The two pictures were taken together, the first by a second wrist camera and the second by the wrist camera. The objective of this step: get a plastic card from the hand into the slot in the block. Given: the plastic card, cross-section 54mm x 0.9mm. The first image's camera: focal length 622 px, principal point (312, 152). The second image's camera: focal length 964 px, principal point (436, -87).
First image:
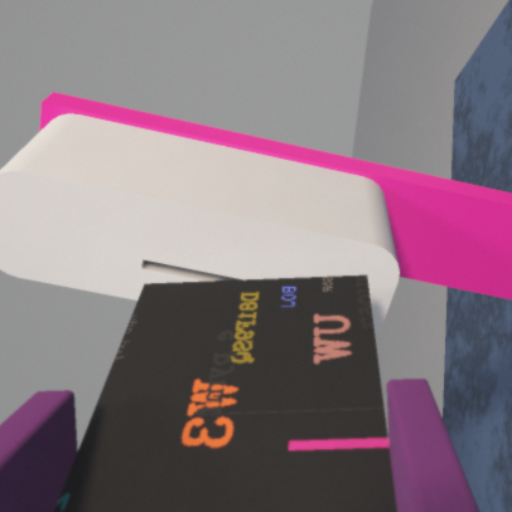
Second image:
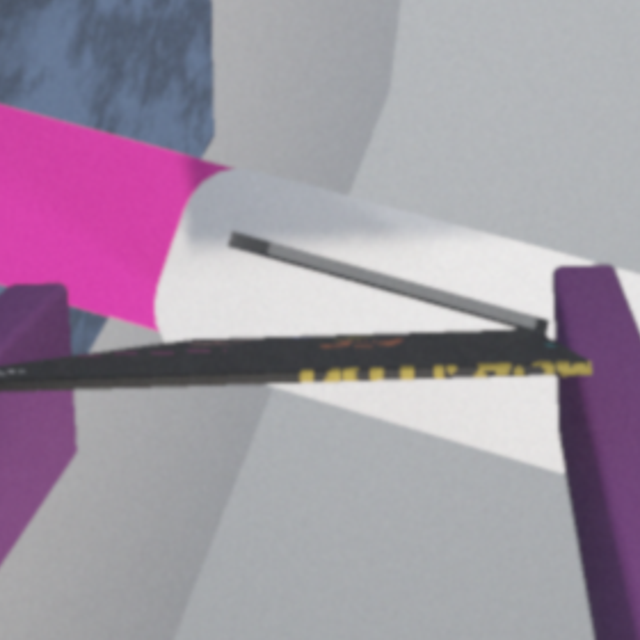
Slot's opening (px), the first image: (249, 285)
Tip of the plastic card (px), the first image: (255, 280)
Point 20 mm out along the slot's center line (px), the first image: (240, 338)
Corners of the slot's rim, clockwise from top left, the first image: (142, 259), (354, 301), (351, 309), (141, 268)
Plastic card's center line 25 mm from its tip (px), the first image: (245, 355)
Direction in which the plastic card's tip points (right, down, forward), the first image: [0.00, -0.43, 0.90]
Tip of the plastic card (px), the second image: (361, 336)
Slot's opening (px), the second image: (385, 282)
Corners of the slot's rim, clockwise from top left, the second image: (232, 230), (550, 319), (546, 337), (226, 247)
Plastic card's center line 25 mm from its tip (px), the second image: (339, 343)
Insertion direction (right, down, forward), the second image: [0.04, 0.36, 0.93]
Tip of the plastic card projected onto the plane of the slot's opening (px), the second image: (367, 334)
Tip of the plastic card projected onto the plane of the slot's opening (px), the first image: (258, 259)
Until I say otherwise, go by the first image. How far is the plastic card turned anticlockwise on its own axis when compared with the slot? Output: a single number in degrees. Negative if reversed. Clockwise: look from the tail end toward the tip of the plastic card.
16.4
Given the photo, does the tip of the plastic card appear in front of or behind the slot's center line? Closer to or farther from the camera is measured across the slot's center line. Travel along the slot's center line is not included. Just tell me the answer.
In front
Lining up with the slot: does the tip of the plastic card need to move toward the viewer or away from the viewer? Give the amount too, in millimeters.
8.4 mm away
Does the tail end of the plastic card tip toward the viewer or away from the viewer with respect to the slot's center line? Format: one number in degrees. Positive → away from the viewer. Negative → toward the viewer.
0.4
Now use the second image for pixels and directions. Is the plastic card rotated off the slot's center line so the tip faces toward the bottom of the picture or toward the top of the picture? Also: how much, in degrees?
0.5° down
